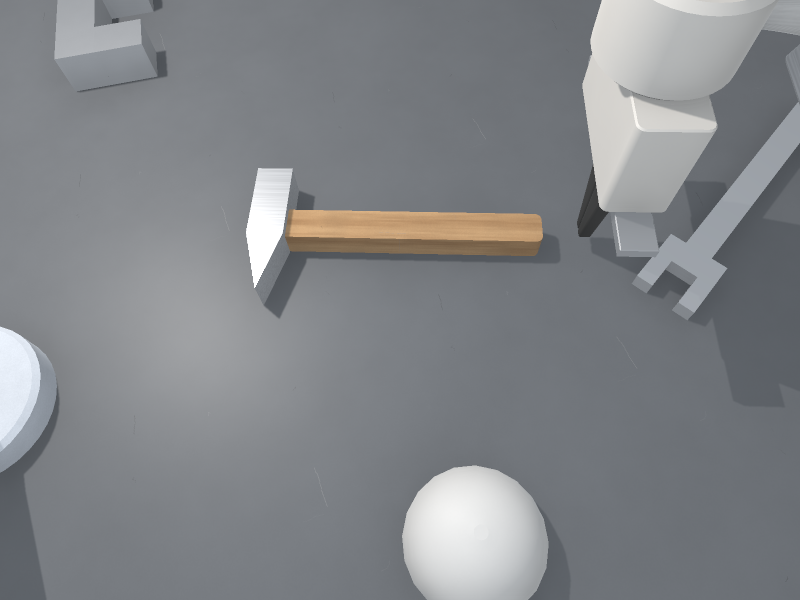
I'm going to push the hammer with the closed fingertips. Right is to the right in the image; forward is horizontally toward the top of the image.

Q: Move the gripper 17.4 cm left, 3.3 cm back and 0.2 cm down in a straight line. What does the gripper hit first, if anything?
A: The hammer
